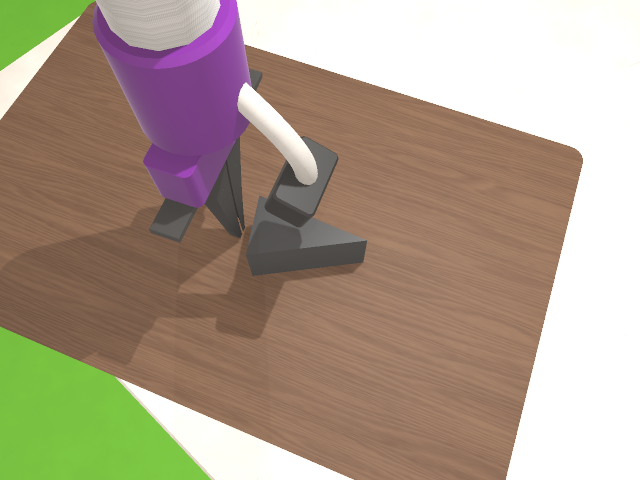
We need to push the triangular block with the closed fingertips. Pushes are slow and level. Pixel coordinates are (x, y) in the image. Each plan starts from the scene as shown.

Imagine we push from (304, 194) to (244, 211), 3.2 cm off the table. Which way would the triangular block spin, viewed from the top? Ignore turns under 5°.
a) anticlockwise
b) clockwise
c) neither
a

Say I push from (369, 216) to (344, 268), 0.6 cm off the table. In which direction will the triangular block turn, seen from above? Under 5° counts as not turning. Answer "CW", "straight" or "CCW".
CW
